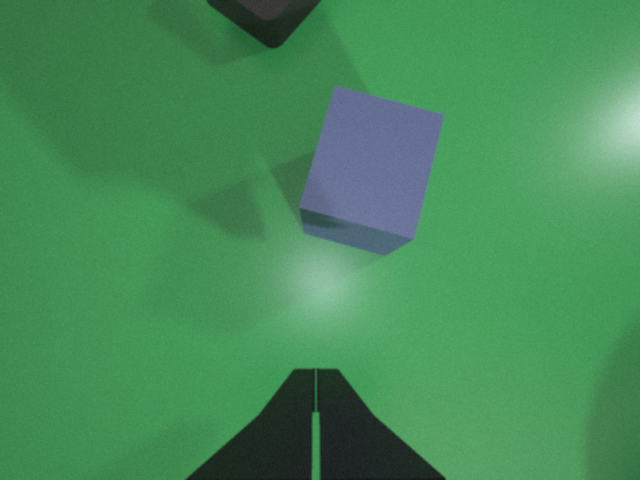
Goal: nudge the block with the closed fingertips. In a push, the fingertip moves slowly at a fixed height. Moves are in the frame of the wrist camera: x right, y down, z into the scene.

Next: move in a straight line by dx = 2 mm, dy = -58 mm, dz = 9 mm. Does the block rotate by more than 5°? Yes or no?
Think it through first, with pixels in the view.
The push goes from (316, 372) to (321, 201).
In the view, it goes mostly up.
The center of mass is at (363, 182). Projected to the push's height, it's at (367, 174).
The push's line passes left of the center of mass.
Pushing up, left of the center of mass, turns it clockwise.
Answer: Yes

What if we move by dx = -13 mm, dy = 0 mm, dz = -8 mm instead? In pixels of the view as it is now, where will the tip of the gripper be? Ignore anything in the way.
(274, 381)

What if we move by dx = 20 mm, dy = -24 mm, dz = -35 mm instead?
(398, 326)

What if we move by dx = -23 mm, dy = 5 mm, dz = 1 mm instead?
(246, 385)

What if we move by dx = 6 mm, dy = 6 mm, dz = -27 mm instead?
(337, 430)

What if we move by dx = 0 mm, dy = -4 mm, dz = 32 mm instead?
(316, 335)
